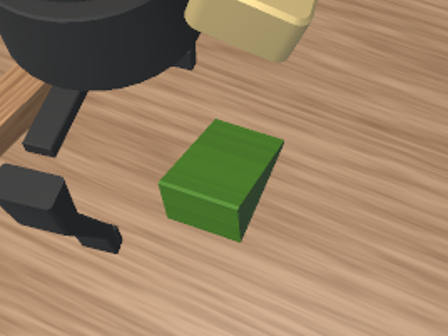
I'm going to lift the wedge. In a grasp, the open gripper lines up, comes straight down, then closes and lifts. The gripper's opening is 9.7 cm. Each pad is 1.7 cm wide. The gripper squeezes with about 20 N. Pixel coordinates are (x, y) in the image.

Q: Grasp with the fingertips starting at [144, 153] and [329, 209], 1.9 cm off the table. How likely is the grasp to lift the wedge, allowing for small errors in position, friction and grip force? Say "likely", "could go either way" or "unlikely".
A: likely
